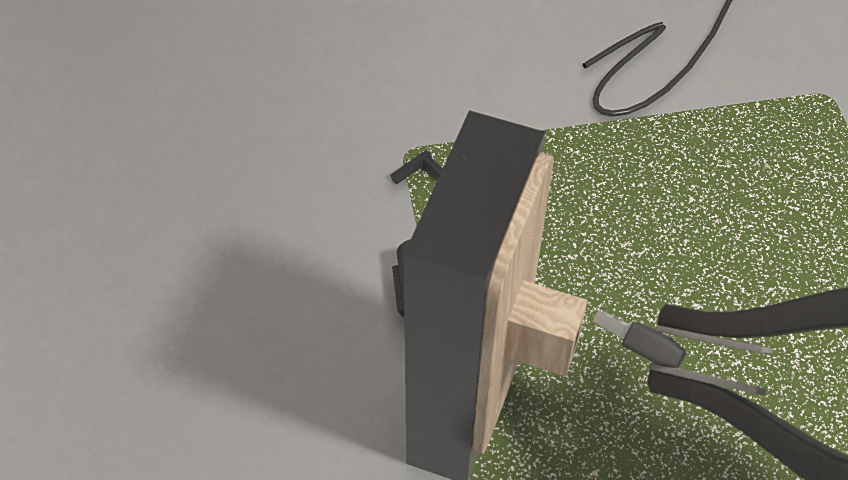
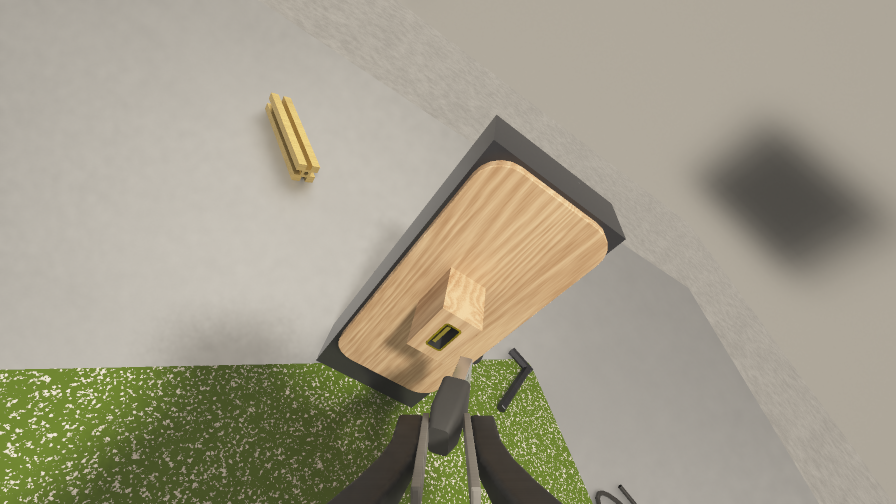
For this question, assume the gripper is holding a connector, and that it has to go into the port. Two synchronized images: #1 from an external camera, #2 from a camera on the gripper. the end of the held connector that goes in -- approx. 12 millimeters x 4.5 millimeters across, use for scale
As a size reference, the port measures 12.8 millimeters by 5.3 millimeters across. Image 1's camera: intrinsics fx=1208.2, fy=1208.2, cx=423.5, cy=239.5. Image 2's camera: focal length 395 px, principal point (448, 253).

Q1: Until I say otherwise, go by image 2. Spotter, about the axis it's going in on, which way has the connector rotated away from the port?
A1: Counterclockwise
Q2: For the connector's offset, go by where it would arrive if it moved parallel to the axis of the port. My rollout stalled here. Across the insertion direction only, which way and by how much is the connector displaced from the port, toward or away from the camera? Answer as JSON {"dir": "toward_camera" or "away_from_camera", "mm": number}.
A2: {"dir": "away_from_camera", "mm": 10}
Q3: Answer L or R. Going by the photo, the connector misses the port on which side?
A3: R
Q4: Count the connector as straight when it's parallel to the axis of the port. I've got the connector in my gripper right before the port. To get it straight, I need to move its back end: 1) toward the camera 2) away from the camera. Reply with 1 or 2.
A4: 2
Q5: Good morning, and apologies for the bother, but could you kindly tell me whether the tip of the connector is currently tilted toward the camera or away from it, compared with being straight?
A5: Away
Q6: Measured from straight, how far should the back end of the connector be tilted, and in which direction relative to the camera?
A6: 9°, away from the camera
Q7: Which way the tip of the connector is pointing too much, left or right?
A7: It points too much to the right.
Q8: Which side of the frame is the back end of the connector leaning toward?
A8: Left
